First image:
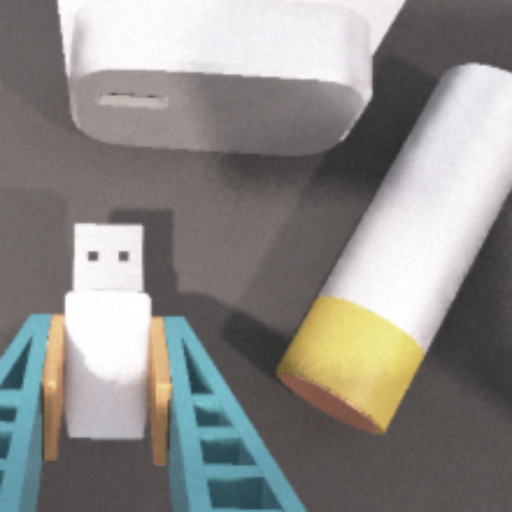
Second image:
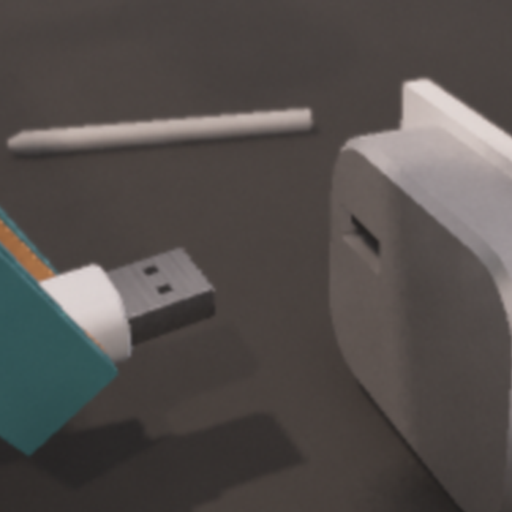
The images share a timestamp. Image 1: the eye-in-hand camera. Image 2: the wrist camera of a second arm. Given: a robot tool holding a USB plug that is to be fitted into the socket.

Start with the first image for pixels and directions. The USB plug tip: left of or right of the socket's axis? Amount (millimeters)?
2.3 mm left
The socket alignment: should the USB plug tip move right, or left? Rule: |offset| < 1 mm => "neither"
Right
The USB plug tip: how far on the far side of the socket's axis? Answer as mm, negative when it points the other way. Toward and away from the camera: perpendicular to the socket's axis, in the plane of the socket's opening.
2.3
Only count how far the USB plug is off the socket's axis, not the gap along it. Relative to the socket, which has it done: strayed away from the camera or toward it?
away
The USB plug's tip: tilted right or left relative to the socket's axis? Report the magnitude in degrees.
3° left
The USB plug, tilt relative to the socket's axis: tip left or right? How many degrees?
3° left
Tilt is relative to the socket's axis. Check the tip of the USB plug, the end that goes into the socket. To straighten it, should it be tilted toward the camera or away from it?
Away from it
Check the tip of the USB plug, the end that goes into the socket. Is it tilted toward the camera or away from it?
Toward the camera
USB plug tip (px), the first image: (108, 226)
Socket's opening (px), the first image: (131, 100)
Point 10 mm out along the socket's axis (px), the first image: (127, 152)
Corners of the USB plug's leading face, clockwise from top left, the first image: (74, 223), (143, 224), (142, 229), (75, 228)
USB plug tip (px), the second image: (199, 280)
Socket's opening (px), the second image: (360, 238)
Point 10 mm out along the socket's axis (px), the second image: (295, 253)
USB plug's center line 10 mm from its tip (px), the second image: (128, 305)
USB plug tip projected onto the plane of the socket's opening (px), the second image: (352, 246)
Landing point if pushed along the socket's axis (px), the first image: (118, 104)
